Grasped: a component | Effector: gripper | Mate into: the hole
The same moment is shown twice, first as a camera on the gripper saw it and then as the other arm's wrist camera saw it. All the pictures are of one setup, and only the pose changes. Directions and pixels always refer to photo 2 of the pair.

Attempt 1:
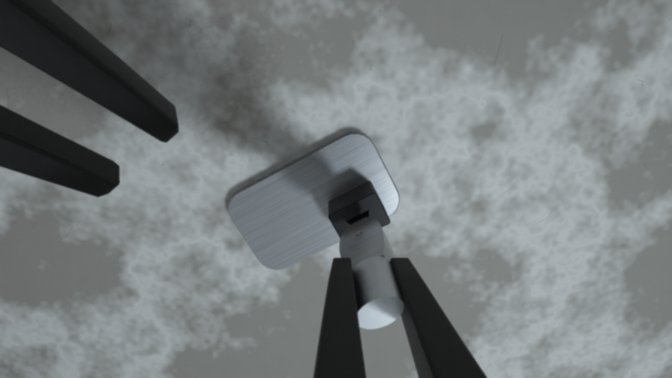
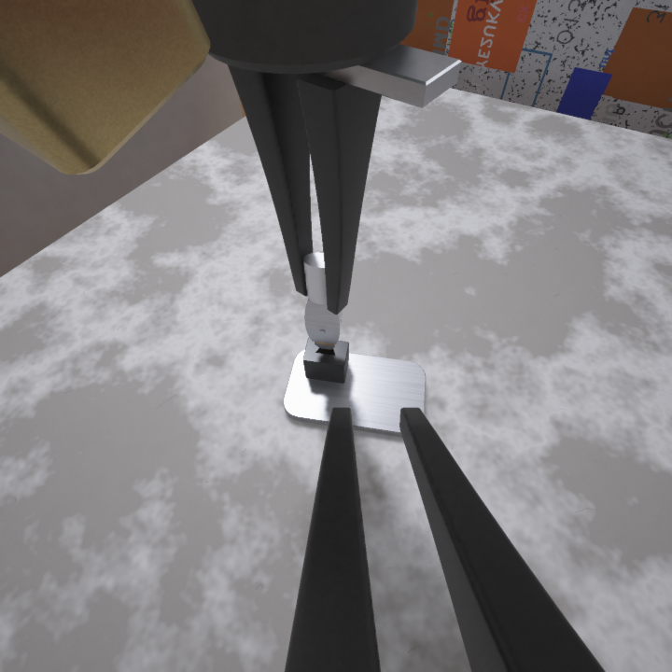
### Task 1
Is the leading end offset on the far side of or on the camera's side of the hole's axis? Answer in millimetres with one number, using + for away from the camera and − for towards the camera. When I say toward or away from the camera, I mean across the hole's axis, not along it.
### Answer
0
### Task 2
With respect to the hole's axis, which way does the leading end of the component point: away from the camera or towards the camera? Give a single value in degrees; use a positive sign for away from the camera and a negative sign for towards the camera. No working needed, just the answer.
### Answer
0
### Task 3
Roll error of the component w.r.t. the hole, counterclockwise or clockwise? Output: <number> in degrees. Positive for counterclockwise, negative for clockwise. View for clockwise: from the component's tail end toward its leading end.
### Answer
0

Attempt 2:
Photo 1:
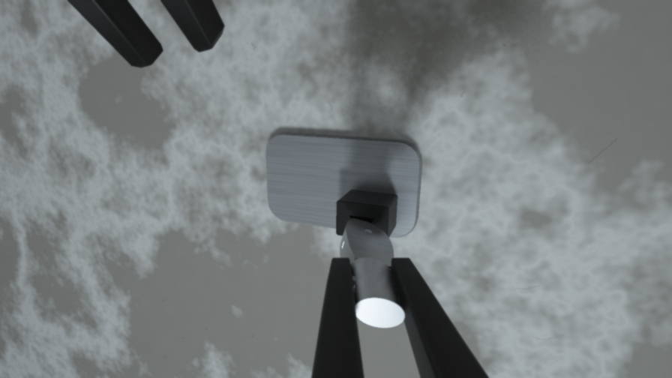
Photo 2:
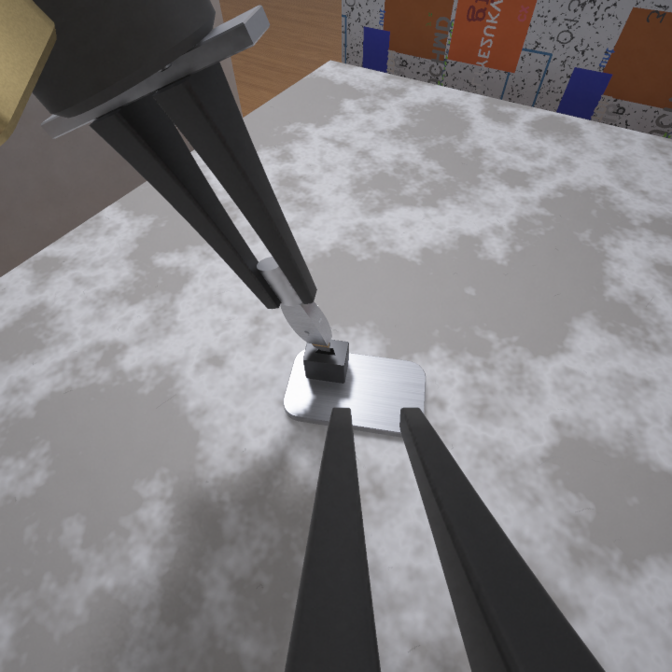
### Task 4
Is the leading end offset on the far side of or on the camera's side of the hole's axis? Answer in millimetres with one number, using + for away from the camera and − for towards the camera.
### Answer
0
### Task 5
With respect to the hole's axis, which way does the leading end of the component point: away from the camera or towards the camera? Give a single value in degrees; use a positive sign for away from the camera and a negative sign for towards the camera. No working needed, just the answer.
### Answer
-7
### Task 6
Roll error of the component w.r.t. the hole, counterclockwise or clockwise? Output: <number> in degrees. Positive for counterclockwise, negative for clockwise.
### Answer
-15

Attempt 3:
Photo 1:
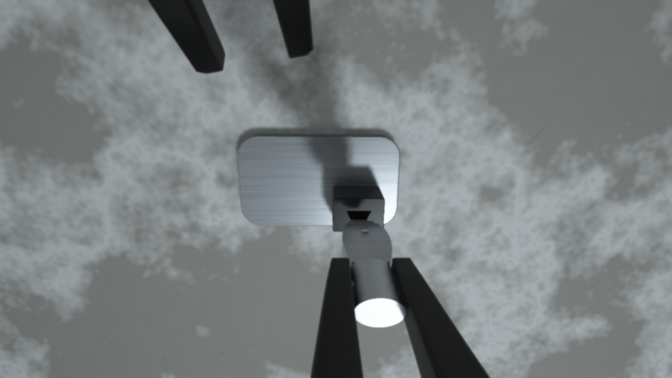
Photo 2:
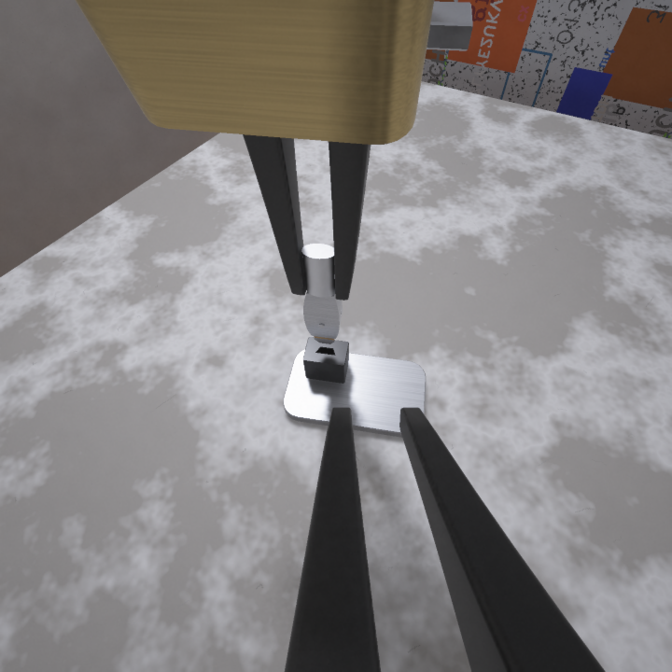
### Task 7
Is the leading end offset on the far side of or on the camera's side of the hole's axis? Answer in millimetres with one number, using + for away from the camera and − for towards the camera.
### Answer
0
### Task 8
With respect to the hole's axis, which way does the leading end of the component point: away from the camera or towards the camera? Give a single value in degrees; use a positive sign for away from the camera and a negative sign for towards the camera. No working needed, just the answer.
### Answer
0
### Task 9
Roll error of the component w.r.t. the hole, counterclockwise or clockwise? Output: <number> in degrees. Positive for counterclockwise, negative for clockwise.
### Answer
0

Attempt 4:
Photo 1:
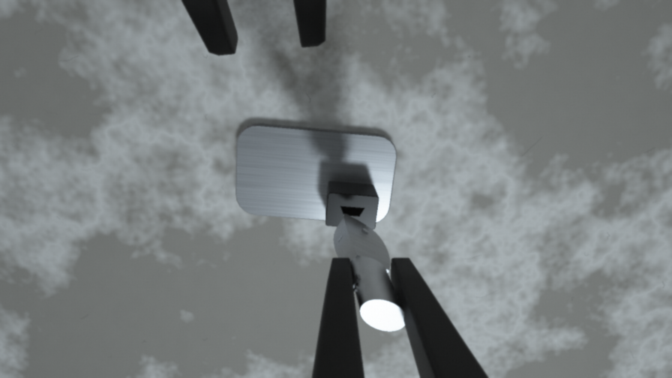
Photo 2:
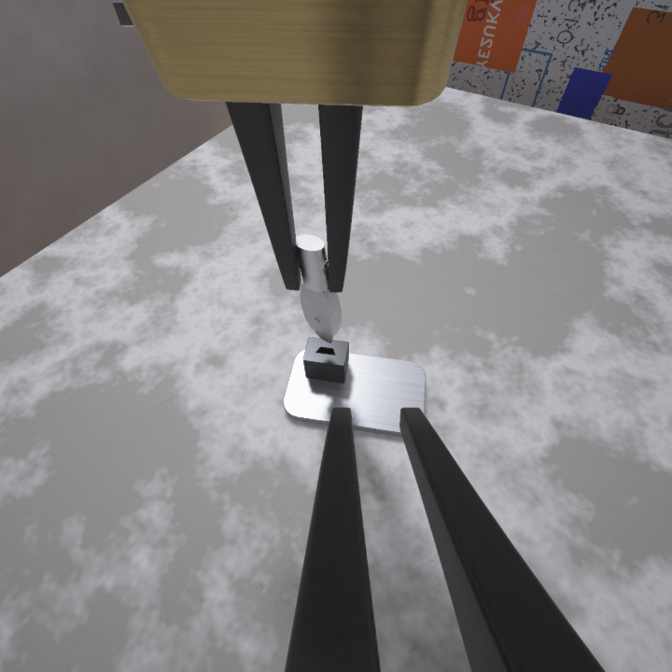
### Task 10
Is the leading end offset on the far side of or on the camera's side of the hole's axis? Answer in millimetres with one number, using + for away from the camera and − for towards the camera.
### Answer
-1
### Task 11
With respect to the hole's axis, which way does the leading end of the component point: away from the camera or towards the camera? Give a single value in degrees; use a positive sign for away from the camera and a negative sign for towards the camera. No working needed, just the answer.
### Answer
-3
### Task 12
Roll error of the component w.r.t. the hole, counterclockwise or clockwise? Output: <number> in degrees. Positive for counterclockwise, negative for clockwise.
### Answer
-25

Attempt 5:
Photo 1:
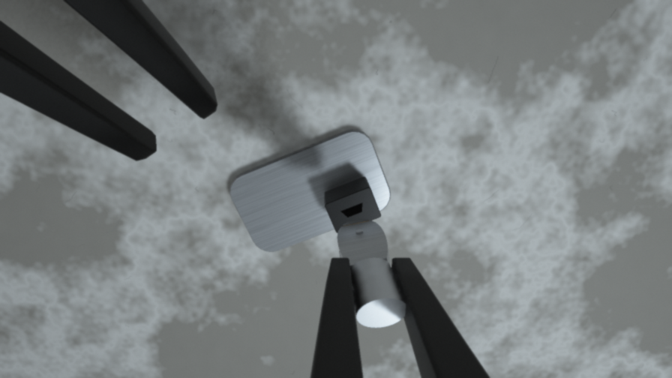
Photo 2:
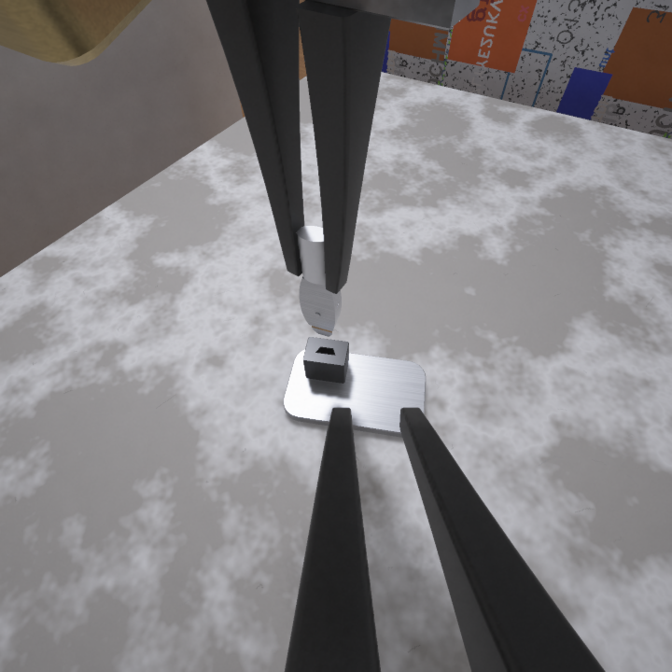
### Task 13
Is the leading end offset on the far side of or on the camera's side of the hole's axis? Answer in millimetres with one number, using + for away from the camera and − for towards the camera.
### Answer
-2
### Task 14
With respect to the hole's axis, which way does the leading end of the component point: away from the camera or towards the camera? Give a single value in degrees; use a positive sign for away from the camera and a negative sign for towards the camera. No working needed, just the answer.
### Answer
-1
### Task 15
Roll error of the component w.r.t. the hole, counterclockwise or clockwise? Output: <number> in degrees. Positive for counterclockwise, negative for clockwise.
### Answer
-11

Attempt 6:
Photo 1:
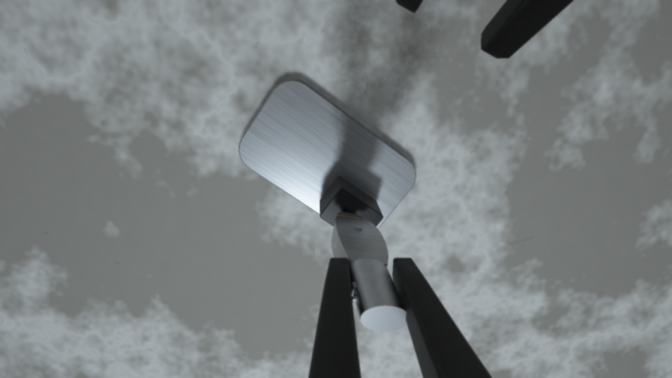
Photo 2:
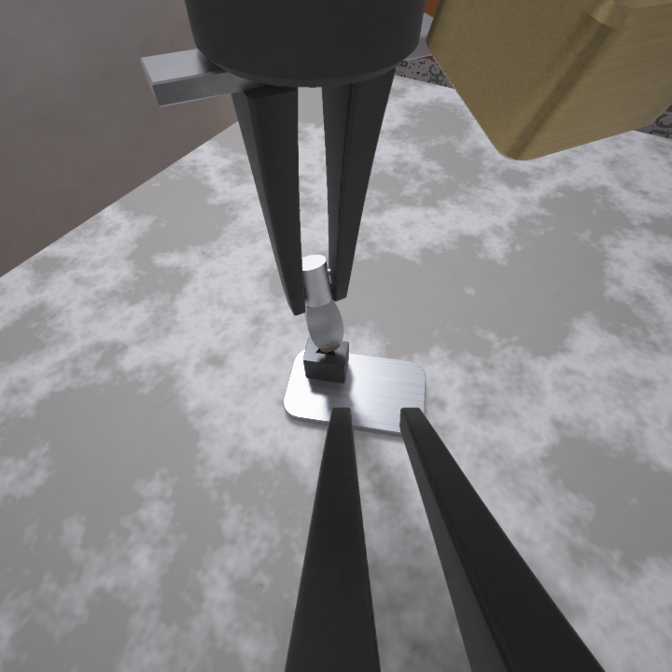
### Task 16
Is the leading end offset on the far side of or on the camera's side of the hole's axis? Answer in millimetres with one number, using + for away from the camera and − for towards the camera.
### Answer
-1
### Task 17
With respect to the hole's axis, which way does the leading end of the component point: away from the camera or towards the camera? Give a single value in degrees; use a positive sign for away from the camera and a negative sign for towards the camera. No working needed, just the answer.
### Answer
-2
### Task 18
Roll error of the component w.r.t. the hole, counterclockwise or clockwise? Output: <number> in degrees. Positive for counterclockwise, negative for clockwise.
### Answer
25
